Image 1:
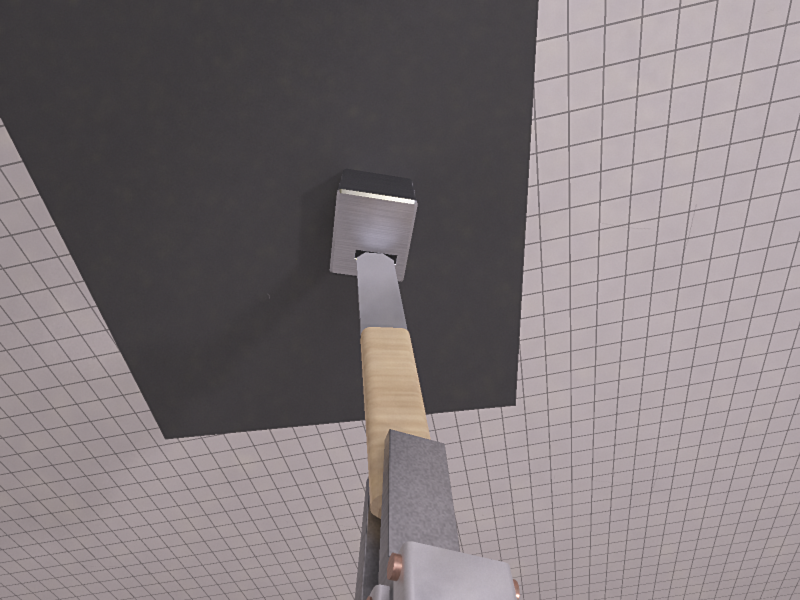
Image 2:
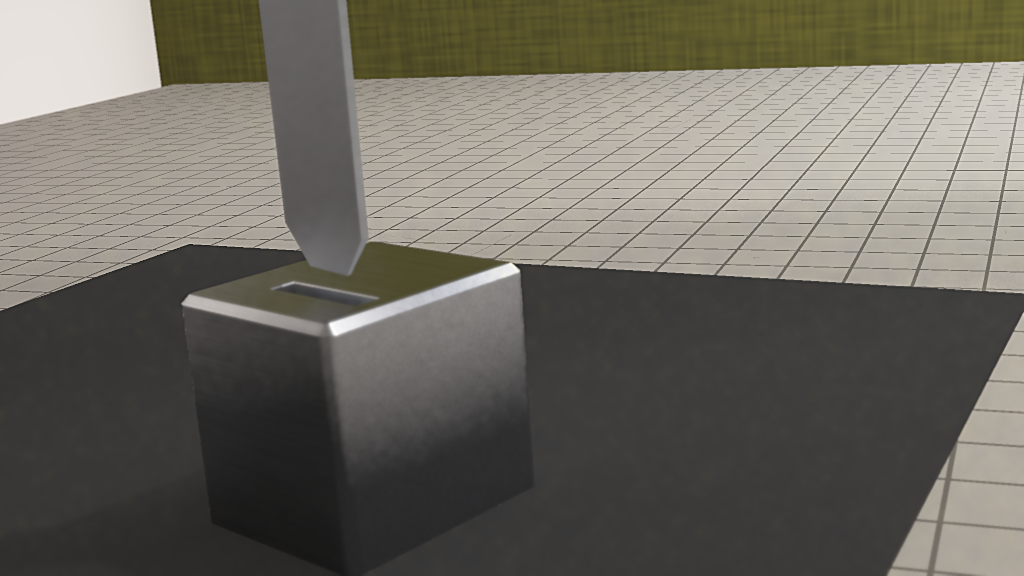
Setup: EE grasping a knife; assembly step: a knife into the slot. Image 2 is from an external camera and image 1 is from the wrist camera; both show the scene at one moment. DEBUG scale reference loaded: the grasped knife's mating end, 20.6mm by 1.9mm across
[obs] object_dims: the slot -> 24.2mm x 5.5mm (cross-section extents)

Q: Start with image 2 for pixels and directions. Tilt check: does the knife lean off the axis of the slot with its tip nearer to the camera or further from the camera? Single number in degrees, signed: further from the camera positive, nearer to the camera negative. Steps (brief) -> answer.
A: Tip at (330, 270)
30 mm back along its center line: (313, 114)
If it were straight, that would be at (313, 111)
The difference has a component of 2.2 px nearer to the camera
At about 0.69 px/mm, that's 2.2 / 0.69 = 3.2 mm
Its rear end leans asin(3.2 / 30) = 6° that way, so its tip points further from the camera
=> 6
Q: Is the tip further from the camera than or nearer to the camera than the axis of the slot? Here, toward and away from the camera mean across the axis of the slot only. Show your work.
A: Image 2: tip at (330, 270), slot at (323, 293)
Image 1: tip at (374, 253), slot at (375, 257)
Let g be the gap along the axis, d the offset away from image 2's camera, and s the offset to the right in image 2
s ≈ 1.7 mm
In image 2 it looks 4.2 mm out along the axis: 0.97 g + 0.25 d = 4.2
In image 1 it looks -1.8 mm out along the axis: 0.41 g - 0.66 d - 0.63 s = -1.8
Solving: g = 3.5 mm, d = 3.3 mm
=> Further
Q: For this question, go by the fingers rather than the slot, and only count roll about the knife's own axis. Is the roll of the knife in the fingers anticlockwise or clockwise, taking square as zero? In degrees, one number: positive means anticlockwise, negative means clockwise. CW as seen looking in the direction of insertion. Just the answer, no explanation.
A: 12
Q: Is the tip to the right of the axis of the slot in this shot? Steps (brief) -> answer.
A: Tip at (330, 270), slot at (323, 293)
Gap along the axis ≈ 3.5 mm
Pushed straight in, it lands at (332, 287)
Its miss has a component of 9.1 px to the right
Scale that way ≈ 5.38 px/mm
Offset = 9.1 / 5.38 = 1.7 mm
=> Yes
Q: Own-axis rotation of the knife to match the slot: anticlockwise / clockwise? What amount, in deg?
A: 2° clockwise
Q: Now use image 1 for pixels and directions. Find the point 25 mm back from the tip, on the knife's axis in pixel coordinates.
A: (377, 276)
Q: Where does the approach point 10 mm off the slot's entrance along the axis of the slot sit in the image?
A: (375, 264)
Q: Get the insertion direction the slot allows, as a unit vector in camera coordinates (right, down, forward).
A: [-0.04, -0.52, 0.85]
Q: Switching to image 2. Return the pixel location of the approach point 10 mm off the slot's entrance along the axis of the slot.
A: (318, 241)
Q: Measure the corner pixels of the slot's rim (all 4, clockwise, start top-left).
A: (271, 288), (293, 281), (378, 298), (355, 305)
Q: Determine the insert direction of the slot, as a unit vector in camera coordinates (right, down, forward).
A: [0.07, 0.96, 0.26]
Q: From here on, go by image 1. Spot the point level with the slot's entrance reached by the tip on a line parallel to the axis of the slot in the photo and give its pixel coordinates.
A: (374, 251)
